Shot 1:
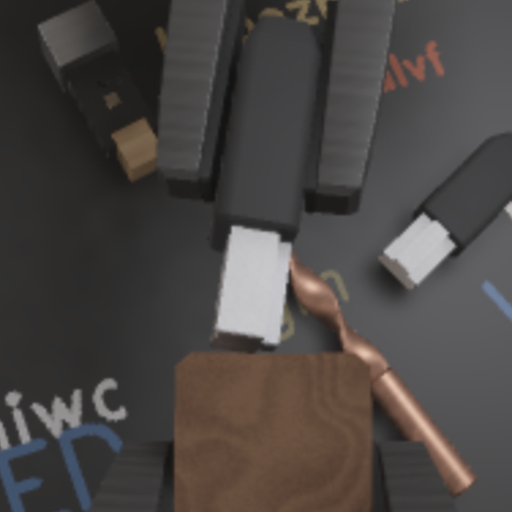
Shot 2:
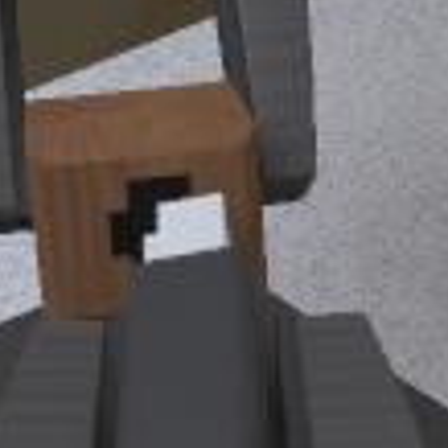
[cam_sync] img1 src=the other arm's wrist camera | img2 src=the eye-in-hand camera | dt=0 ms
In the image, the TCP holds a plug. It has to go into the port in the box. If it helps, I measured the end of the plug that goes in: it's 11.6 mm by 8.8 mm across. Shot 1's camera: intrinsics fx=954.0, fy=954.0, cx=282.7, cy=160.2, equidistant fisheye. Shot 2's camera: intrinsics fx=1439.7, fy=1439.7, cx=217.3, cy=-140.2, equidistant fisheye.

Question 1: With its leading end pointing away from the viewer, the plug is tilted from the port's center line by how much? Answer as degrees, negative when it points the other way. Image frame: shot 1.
-10

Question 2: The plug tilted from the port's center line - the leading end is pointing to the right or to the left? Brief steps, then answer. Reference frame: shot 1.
Leading end at (236,343)
30 mm back along its center line: (265,146)
If it were straight, that would be at (238,133)
The difference has a component of 26.5 px to the right
At about 6.84 px/mm, that's 26.5 / 6.84 = 3.9 mm
Its back end leans asin(3.9 / 30) = 7° that way, so its leading end points to the left
Answer: left

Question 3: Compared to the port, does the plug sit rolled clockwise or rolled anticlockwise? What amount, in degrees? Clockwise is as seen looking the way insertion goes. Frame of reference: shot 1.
8° anticlockwise

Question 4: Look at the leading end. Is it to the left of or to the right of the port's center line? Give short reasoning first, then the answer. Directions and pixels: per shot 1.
Leading end at (236,343), port at (264,356)
Gap along the axis ≈ 1.9 mm
Pushed straight in, it lands at (236,356)
Its miss has a component of 27.3 px to the left
Scale that way ≈ 7.32 px/mm
Offset = 27.3 / 7.32 = 3.7 mm
Answer: left

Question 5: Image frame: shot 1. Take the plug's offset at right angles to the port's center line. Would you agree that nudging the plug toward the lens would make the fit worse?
No

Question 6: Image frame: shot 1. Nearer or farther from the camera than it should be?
farther
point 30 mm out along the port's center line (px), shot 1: (264,142)
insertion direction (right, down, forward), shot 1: [0.00, 0.97, -0.25]
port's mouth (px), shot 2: (162,229)
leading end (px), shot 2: (201,245)
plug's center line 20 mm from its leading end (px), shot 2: (203,349)
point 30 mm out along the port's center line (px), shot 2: (195,338)
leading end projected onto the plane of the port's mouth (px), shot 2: (199,239)

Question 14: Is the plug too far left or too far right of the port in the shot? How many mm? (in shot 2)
Right, 3.4 mm

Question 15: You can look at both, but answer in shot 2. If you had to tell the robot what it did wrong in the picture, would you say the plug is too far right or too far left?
I'd say it's too far right.

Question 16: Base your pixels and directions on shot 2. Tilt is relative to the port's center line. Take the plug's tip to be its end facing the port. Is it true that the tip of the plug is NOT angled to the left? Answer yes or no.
yes
